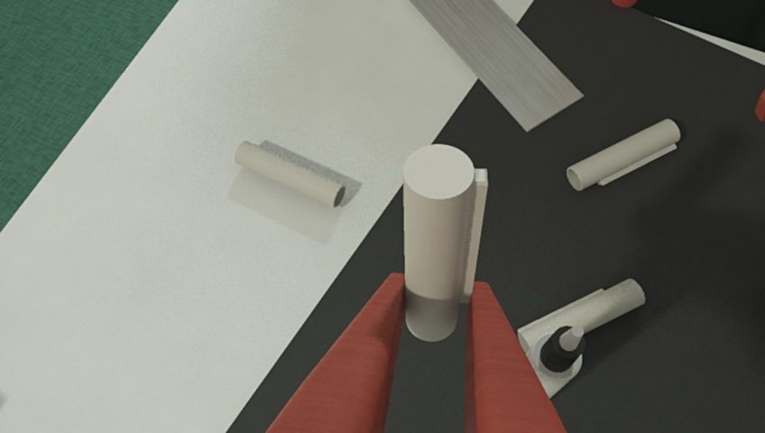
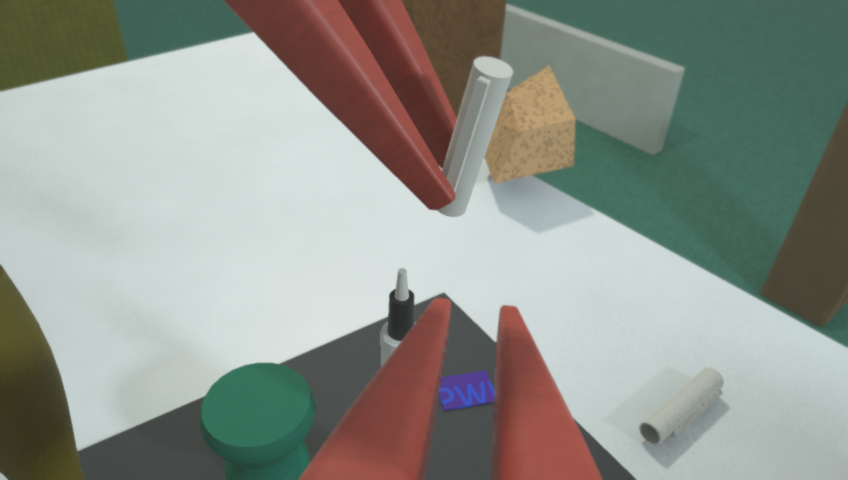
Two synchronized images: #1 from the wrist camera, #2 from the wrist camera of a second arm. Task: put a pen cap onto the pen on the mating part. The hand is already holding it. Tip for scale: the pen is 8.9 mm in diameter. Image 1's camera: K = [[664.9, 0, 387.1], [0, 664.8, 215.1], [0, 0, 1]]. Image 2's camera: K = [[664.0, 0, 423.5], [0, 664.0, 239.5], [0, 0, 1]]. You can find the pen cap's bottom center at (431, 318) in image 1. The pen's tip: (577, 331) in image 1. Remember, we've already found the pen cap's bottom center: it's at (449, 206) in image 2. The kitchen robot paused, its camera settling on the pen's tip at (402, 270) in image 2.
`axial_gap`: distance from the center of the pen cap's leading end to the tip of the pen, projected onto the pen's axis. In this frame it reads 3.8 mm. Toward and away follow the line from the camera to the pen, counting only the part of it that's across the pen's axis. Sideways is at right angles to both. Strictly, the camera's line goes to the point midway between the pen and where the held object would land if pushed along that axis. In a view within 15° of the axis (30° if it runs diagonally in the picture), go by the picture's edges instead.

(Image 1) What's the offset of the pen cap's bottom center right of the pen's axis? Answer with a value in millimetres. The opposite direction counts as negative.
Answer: -31
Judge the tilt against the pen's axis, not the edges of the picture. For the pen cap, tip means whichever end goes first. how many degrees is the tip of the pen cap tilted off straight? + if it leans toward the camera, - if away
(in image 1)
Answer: +11°
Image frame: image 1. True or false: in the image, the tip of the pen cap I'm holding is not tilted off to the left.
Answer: True
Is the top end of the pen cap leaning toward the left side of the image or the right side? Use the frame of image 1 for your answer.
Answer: Left side
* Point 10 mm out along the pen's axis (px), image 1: (587, 319)
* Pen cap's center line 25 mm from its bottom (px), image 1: (434, 260)
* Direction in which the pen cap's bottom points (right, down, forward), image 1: [0.03, 0.59, 0.81]
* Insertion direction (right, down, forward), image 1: [0.05, 0.41, 0.91]
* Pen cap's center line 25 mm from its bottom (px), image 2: (468, 145)
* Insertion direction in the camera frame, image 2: [-0.03, 0.80, 0.60]
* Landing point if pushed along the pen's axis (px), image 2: (448, 215)
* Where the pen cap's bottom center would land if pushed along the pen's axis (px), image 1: (431, 323)
